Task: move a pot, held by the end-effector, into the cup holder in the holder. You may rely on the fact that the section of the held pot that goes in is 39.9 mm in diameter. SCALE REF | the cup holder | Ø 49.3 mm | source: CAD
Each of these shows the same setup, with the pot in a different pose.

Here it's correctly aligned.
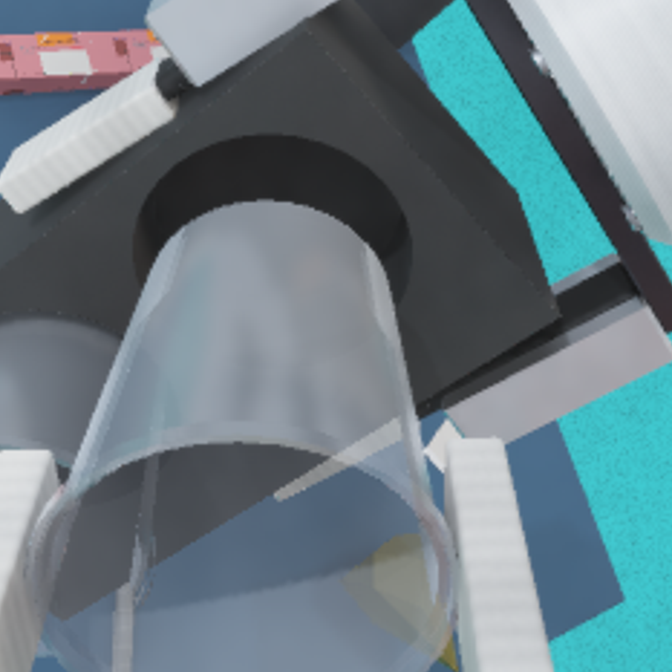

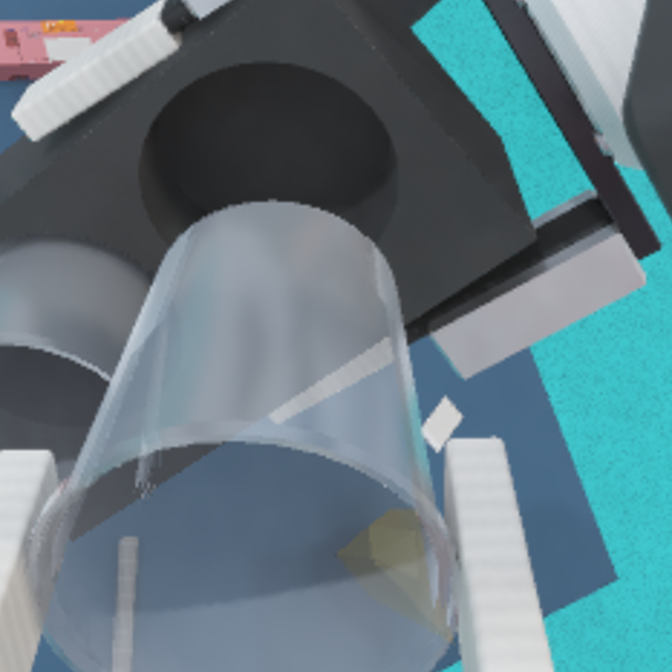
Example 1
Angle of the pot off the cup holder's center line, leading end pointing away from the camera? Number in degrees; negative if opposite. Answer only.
-1
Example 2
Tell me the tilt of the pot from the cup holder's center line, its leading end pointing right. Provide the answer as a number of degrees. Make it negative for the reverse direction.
+1
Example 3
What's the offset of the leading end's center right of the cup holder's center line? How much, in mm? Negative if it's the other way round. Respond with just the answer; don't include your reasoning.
+3.2
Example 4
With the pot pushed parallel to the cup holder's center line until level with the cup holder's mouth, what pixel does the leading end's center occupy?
(283, 209)
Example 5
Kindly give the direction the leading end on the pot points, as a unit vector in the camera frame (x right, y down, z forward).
[0.02, -0.45, 0.89]

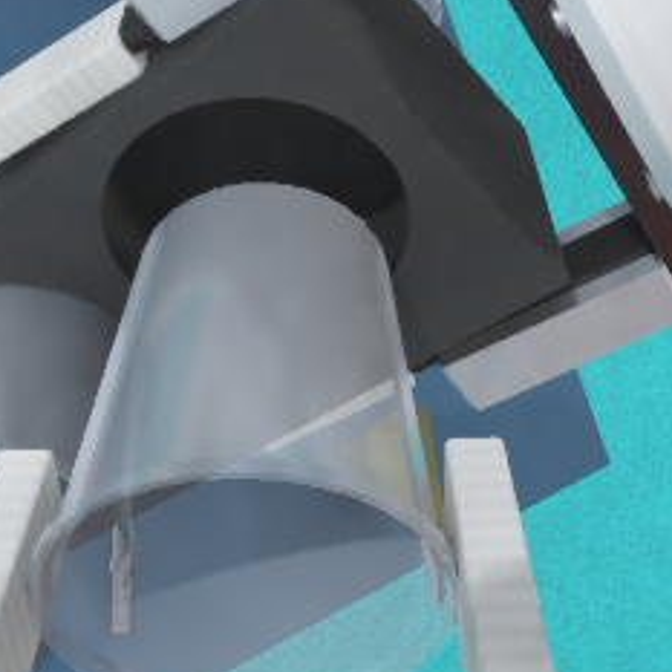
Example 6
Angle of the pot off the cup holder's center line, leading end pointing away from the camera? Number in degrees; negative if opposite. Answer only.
+2
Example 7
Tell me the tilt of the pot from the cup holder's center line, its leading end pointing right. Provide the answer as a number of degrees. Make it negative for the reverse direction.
0
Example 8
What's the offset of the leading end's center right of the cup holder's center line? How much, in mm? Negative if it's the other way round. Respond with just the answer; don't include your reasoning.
+2.0
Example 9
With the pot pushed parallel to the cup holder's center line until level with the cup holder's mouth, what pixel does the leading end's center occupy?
(265, 264)
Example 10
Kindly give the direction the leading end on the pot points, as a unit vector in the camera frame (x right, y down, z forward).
[-0.01, -0.56, 0.83]

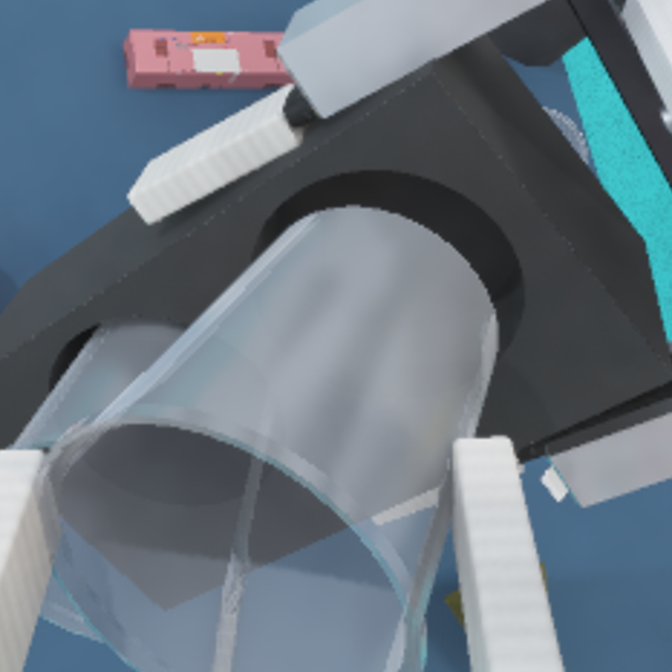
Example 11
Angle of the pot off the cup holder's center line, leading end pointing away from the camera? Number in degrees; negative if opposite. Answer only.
-2
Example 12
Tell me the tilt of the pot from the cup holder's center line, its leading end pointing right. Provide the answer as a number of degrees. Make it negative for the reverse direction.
+13
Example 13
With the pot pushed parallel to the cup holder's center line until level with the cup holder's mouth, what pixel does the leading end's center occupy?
(387, 259)
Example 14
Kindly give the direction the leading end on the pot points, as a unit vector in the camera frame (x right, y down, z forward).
[0.38, -0.42, 0.83]

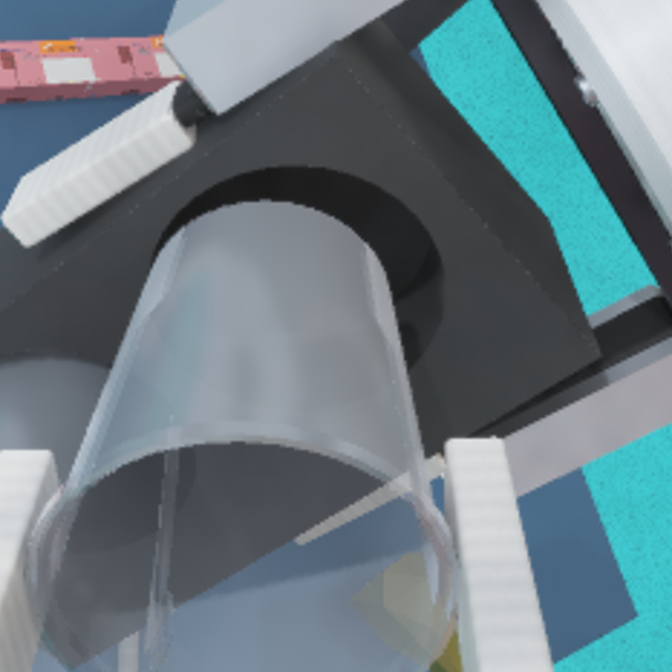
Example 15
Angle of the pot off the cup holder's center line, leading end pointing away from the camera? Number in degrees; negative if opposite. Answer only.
0
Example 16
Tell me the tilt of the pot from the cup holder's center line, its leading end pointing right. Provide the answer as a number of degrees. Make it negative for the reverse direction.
0
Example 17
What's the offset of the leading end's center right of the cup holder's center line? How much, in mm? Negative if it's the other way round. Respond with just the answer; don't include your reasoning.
-4.5
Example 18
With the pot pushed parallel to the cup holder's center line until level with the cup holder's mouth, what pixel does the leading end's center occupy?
(269, 298)
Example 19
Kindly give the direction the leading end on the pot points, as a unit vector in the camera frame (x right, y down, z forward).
[0.00, -0.45, 0.89]

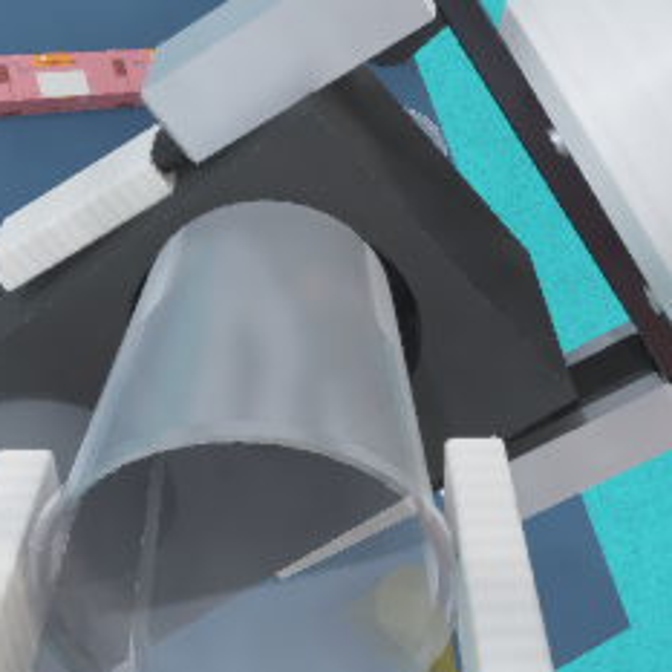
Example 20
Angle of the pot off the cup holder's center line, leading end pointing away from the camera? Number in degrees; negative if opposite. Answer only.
0
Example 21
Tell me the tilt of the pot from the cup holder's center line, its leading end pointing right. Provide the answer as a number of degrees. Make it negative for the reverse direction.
0
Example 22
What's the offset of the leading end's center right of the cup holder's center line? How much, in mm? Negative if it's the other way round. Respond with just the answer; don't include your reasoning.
-1.5
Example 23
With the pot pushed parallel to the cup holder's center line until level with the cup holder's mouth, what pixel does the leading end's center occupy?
(268, 304)
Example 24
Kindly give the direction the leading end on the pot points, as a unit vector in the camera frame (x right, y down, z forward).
[0.00, -0.45, 0.89]

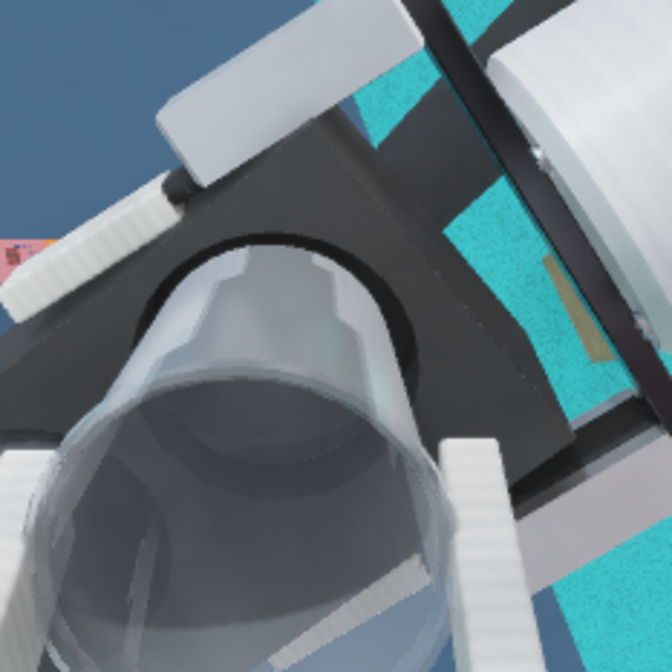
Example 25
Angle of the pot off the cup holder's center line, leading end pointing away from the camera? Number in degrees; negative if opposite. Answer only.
0
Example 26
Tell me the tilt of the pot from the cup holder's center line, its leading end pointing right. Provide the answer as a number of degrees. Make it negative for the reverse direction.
0
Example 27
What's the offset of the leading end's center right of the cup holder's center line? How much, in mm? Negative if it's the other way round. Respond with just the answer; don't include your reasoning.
-0.8
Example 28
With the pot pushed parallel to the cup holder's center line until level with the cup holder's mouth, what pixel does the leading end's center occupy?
(272, 351)
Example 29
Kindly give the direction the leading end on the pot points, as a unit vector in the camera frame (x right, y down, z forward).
[0.00, -0.21, 0.98]

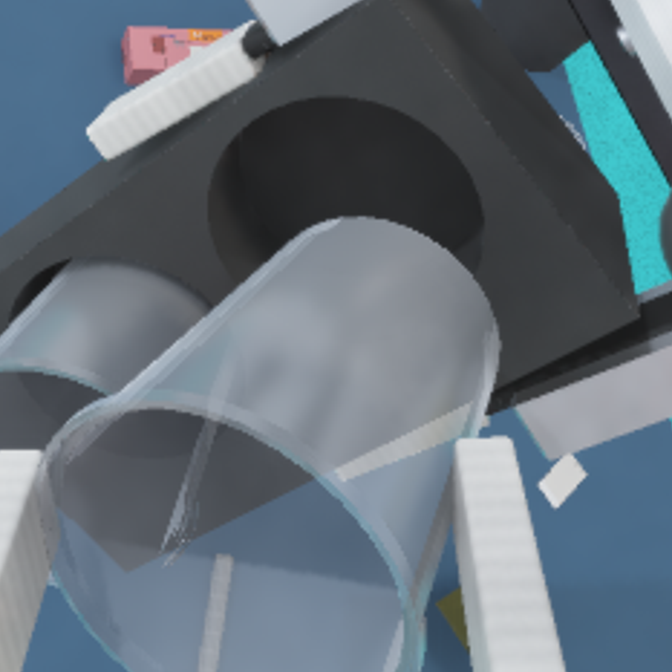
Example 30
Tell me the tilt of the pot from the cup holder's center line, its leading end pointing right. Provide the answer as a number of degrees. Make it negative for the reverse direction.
+13
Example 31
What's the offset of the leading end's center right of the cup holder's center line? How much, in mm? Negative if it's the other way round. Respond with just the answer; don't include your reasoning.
+10.3
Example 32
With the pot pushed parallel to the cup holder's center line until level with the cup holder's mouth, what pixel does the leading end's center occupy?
(391, 270)
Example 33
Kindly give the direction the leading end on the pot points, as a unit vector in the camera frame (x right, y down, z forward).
[0.39, -0.37, 0.85]
